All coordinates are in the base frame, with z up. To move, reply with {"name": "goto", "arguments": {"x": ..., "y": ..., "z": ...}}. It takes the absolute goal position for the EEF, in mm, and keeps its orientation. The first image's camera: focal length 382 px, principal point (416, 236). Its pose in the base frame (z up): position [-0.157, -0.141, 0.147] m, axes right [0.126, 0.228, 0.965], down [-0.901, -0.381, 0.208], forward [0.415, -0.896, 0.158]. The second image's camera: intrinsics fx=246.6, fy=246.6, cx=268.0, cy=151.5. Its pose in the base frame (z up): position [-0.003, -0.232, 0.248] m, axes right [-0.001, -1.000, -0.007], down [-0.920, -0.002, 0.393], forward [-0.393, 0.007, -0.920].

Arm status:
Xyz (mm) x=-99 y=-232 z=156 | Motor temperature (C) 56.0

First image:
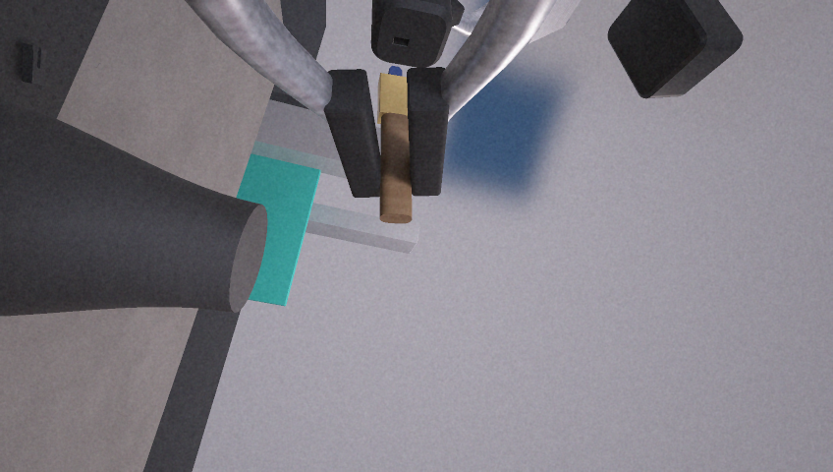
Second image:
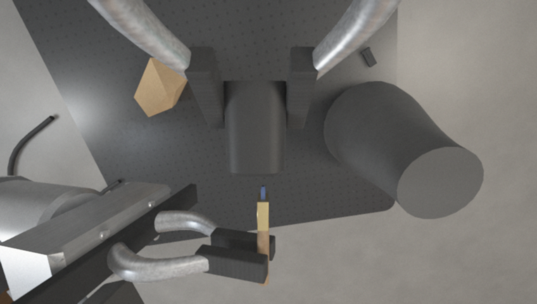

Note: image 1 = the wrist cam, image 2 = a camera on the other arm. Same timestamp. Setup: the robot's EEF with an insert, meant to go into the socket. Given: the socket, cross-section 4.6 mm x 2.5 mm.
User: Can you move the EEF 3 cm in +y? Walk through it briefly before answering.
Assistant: Now at x=-99 y=-232 z=156
Move by x=0 y=30 z=0
x: -99 + 0 = -99
y: -232 + 30 = -202
z: 156 + 0 = 156
Answer: {"name": "goto", "arguments": {"x": -99, "y": -202, "z": 156}}
